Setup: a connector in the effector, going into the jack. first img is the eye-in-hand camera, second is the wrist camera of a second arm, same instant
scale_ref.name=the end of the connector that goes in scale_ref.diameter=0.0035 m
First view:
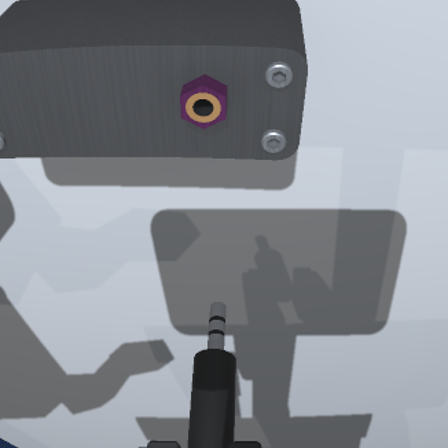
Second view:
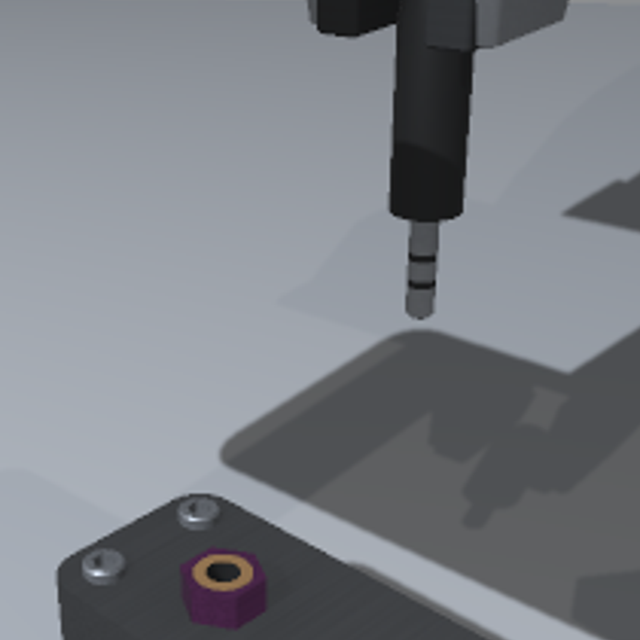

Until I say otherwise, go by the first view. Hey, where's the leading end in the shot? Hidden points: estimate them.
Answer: [218, 304]
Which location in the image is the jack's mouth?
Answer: [203, 107]
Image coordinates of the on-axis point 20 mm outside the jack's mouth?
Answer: [192, 173]
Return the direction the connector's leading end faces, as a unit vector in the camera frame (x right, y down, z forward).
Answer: [-0.02, -0.77, 0.64]
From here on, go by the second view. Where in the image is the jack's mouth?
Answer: [223, 572]
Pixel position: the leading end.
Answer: [419, 315]
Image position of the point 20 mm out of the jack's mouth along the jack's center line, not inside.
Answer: [220, 417]
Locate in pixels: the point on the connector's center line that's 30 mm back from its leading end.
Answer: [433, 77]
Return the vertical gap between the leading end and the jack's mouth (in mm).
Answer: 17 mm
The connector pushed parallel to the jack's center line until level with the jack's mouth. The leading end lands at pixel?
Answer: [412, 435]
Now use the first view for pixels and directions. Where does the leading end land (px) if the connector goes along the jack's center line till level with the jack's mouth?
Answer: [222, 246]
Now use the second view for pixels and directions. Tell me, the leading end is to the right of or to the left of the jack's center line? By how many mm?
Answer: Right, 22 mm
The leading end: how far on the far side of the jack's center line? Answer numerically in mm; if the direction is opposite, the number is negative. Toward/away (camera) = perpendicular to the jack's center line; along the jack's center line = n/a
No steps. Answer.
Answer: 32
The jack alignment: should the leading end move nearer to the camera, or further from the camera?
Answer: Nearer
